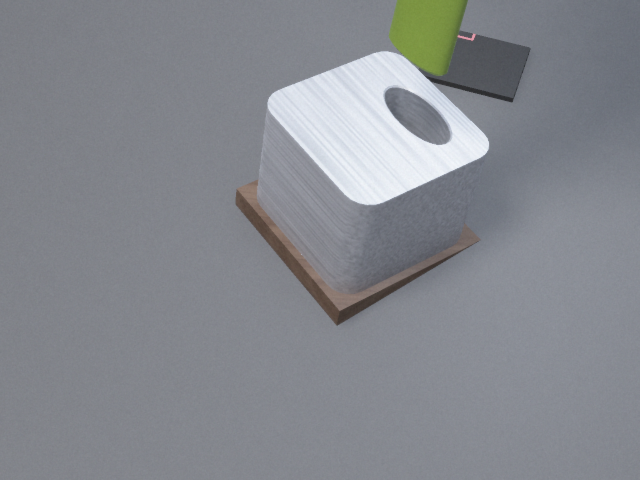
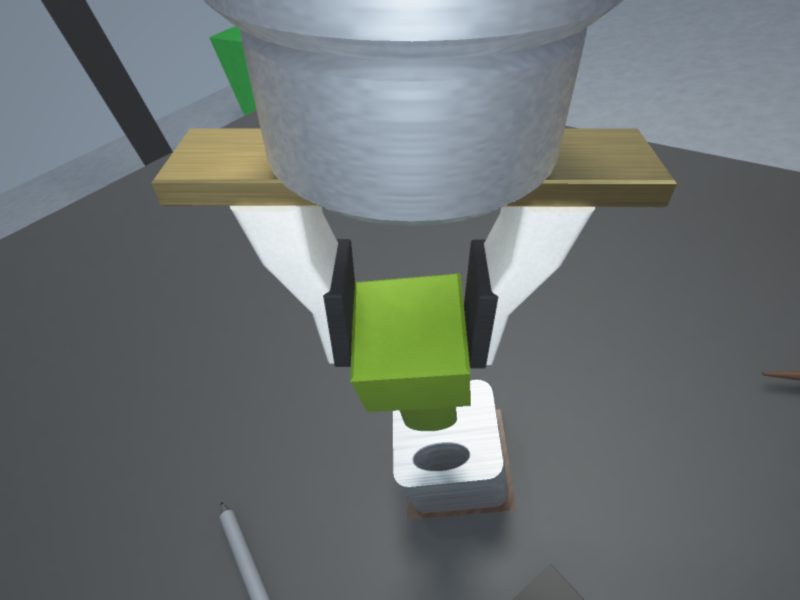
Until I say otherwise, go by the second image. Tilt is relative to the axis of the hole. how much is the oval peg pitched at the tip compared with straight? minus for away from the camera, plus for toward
-9.4°
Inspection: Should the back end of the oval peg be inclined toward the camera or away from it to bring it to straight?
The back end should be inclined 9.4° away from the camera.
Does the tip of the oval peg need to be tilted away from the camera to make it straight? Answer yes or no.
no
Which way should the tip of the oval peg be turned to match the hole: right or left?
Right
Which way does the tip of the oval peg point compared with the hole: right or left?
Left
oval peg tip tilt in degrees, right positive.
-2.9
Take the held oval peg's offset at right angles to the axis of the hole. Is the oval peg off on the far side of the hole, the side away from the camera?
Yes
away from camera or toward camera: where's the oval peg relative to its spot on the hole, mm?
away from camera, 5.3 mm
